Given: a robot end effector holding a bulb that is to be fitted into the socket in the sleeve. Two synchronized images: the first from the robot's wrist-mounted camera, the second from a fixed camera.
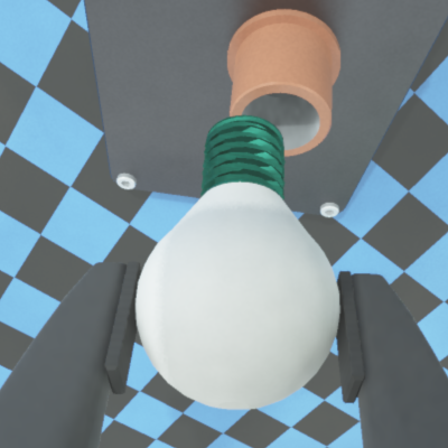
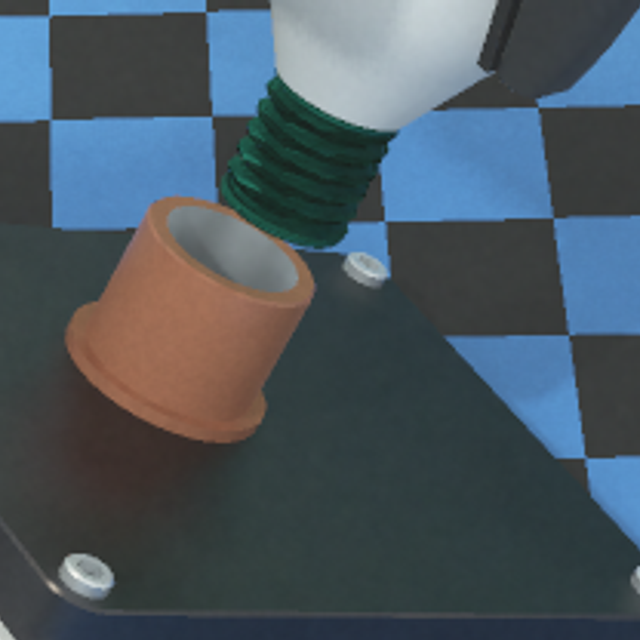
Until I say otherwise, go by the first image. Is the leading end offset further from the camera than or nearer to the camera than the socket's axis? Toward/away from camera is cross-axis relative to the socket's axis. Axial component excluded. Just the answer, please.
Nearer
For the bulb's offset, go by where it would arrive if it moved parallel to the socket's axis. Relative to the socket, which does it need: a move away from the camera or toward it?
away
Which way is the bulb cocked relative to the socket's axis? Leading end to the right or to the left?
Left
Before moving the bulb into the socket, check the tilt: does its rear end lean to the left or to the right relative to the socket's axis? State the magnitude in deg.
Right, 2°
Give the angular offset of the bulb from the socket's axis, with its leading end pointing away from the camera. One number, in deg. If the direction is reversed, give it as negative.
0
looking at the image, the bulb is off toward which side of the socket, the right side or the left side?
the left side
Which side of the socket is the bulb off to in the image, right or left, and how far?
Left, 7.3 mm
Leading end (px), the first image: (245, 141)
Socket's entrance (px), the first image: (280, 123)
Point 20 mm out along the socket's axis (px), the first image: (275, 195)
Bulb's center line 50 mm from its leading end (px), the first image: (235, 369)
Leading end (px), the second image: (279, 213)
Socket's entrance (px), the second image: (232, 248)
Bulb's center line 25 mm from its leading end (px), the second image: (370, 33)
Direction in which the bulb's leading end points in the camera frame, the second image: [-0.37, 0.77, 0.52]
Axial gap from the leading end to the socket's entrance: 0.0106 m
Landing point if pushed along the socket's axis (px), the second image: (240, 284)
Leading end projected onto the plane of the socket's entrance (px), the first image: (248, 104)
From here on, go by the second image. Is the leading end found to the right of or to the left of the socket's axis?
Right
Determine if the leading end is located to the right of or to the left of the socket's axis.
Right
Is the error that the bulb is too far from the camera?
No
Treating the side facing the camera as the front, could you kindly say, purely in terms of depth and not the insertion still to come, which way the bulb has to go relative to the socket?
Toward the back
